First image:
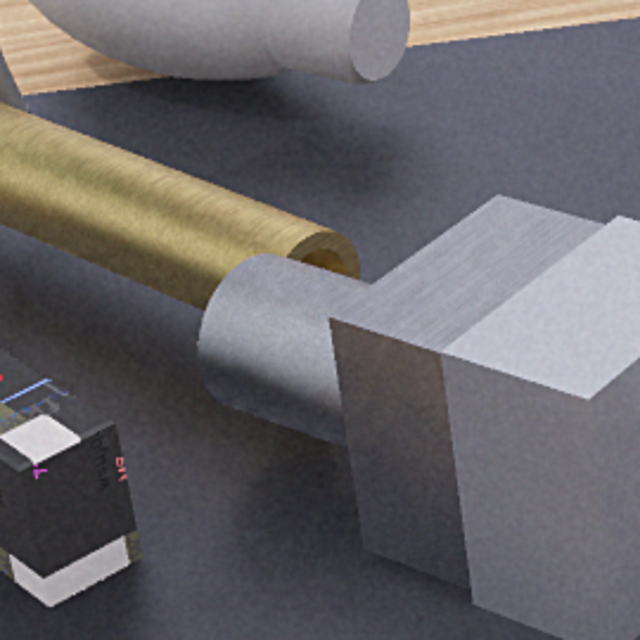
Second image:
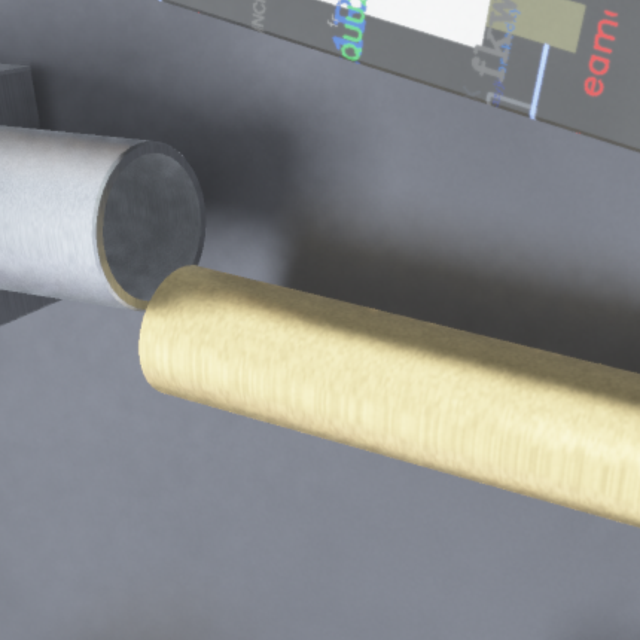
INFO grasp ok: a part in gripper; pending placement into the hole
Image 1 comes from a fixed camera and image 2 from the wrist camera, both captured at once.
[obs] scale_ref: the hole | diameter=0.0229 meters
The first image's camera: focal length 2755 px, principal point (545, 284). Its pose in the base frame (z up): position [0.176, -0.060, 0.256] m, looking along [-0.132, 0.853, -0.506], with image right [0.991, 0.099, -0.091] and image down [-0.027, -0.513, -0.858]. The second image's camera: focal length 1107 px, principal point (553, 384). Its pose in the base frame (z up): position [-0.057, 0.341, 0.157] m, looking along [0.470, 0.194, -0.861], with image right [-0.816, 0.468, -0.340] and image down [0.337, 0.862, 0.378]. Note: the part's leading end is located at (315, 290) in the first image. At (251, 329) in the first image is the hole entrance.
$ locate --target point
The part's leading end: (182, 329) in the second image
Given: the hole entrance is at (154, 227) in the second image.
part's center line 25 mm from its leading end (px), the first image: (218, 251)
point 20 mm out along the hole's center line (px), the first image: (164, 300)
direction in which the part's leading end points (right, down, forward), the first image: [0.74, 0.28, -0.61]
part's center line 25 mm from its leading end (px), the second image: (317, 365)
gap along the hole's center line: 1.1 mm
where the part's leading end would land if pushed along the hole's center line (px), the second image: (177, 328)
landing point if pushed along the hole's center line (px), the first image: (320, 292)

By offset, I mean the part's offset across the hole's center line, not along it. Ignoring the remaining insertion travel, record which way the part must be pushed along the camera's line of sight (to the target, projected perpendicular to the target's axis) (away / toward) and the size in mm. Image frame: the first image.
Toward, 14.8 mm

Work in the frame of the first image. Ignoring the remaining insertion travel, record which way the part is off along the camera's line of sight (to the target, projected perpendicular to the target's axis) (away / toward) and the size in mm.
Away, 14.8 mm

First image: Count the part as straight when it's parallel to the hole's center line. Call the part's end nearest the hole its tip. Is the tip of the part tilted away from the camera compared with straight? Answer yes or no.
no

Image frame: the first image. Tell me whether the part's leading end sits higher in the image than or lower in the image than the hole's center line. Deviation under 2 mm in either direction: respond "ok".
higher

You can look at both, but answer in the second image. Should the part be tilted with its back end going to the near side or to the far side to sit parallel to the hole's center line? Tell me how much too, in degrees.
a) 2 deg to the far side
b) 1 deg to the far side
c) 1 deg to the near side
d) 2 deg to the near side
d

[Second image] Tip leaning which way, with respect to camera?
Toward the camera.
